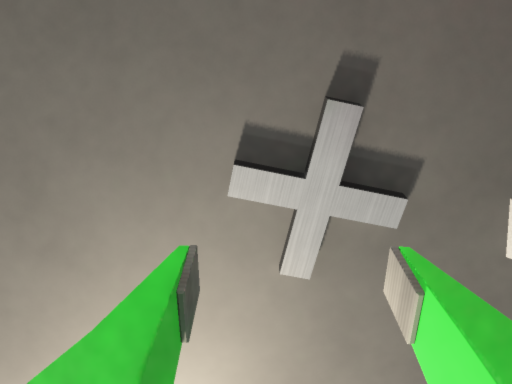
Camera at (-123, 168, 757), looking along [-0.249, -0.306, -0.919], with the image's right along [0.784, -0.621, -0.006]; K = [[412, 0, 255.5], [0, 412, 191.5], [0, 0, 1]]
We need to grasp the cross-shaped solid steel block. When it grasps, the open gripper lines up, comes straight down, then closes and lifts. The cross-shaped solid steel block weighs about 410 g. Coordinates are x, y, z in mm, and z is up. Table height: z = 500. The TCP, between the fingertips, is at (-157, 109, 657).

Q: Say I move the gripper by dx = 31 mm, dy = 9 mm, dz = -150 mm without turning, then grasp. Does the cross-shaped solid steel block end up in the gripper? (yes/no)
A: no

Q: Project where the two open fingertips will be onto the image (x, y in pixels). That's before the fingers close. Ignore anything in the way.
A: (261, 88) and (352, 89)
